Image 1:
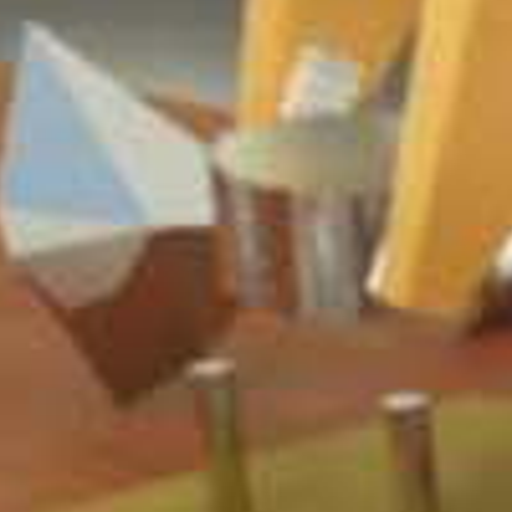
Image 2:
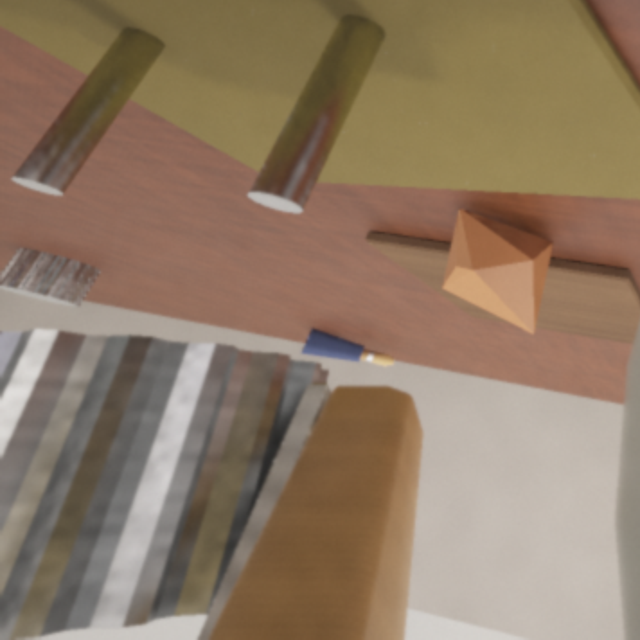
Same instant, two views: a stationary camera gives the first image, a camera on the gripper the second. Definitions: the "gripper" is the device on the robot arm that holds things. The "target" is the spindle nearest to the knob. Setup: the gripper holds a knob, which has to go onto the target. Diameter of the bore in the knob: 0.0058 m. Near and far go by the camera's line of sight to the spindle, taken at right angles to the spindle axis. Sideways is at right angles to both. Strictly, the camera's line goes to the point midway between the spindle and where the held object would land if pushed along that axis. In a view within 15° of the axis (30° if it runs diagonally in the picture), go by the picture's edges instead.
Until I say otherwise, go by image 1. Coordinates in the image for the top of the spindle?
[404, 400]

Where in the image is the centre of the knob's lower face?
[362, 273]

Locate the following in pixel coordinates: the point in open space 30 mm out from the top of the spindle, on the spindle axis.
[375, 166]

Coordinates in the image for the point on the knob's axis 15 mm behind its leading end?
[353, 160]

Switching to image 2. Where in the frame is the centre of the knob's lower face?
[122, 361]

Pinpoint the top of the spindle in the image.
[275, 202]

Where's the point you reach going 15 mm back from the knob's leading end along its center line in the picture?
[36, 581]

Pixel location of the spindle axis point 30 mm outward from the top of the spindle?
[81, 589]

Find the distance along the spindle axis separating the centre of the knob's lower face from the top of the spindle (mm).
16 mm

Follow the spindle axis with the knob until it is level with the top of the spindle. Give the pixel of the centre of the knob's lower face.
[216, 194]

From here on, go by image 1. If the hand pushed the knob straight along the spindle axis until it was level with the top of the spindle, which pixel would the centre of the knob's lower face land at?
[377, 392]

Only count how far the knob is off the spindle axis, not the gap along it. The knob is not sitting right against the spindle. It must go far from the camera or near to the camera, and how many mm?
Near to the camera, by 6 mm.

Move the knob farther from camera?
No

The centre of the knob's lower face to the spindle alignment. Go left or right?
Right

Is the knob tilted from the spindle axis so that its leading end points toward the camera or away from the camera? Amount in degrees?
Away, 9°

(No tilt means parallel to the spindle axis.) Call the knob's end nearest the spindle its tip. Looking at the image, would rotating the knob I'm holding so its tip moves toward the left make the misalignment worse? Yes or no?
Yes

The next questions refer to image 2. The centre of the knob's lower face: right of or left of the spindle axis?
Left

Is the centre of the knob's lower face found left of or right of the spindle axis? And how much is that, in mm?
Left, 5 mm
